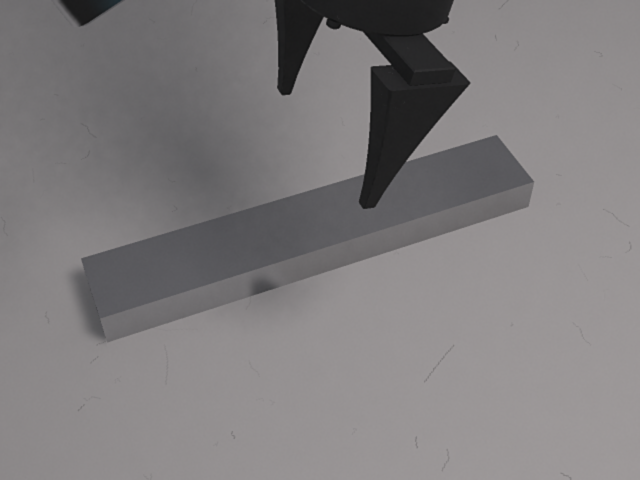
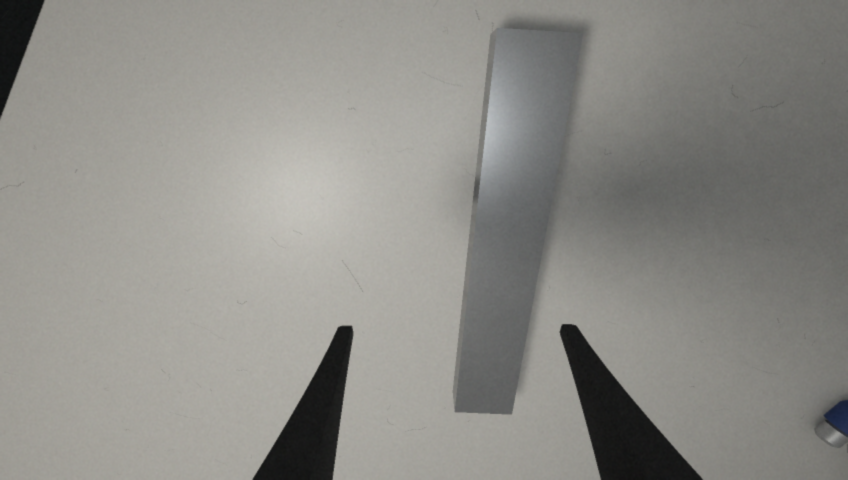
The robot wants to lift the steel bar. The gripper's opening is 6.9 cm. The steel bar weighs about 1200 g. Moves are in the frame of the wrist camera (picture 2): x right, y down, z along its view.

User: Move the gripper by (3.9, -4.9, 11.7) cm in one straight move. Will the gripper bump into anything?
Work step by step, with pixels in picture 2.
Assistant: Path of the gripper's tip: (456, 328) to (501, 210)
Height above the table: 9.9 cm to -2.8 cm
After 10.4 cm, a finger hits the table at (555, 227).
Answer: Yes

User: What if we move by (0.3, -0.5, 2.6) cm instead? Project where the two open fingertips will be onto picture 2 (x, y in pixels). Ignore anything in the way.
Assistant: (372, 302) and (543, 301)

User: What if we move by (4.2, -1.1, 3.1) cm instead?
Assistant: (469, 286) and (634, 285)
